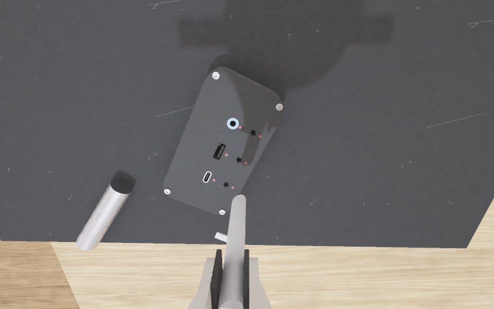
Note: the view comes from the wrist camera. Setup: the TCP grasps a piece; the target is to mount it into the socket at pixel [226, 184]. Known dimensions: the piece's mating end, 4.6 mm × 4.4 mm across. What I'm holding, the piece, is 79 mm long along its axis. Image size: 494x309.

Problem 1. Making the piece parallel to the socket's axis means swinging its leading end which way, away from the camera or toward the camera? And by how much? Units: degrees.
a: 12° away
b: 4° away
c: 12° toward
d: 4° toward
d
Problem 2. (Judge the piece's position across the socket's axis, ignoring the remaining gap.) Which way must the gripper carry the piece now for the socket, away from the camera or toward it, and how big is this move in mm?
Away from the camera, 8 mm.
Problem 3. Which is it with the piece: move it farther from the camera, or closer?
Move it farther from the camera, 8 mm.
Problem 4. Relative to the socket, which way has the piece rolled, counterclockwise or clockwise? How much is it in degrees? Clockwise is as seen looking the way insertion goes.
Can't tell exactly from this view: somewhere between 36° clockwise and 8° counterclockwise. A closer look or another angle would help.
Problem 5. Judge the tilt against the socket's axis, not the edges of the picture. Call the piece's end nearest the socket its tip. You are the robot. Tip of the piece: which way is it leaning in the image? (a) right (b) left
a
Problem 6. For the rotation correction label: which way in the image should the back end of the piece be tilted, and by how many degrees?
Right, 2°
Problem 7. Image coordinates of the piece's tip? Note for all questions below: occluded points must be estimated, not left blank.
(239, 196)
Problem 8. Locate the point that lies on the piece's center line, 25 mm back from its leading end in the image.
(237, 219)
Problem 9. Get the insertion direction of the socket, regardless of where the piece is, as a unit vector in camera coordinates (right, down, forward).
[-0.03, -0.42, 0.91]
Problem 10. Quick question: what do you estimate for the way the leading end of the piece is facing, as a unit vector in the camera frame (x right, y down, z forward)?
[0.00, -0.36, 0.93]
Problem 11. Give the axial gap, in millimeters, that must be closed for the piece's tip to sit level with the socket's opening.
26 mm
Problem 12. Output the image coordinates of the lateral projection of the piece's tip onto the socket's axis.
(223, 205)
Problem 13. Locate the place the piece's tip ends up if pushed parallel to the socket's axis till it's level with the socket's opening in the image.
(239, 176)
